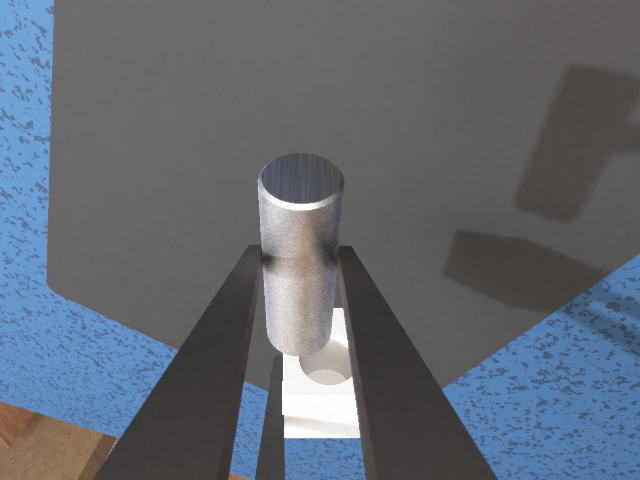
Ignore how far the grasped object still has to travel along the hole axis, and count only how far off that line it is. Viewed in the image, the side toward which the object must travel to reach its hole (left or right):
Right
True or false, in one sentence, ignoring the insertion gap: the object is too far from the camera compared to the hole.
False, it is not too far from the camera.
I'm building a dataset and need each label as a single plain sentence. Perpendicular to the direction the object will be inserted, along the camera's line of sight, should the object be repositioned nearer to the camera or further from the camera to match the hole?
It should be repositioned further from the camera.
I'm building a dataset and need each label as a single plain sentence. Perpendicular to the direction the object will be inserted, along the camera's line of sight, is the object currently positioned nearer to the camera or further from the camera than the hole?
It is positioned nearer to the camera.
